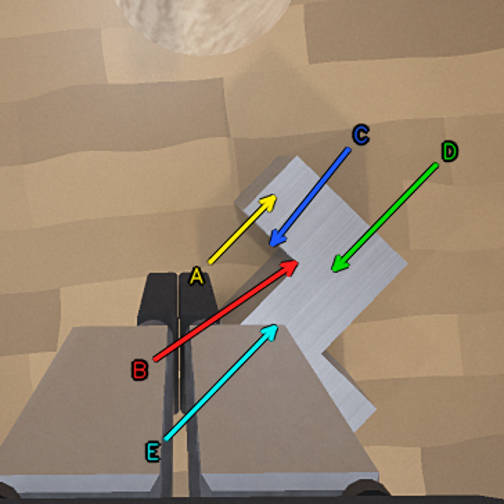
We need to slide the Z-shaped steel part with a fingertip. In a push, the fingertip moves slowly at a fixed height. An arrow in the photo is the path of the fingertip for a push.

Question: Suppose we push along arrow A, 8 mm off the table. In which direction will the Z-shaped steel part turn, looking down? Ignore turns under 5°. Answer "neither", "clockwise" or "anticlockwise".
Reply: clockwise
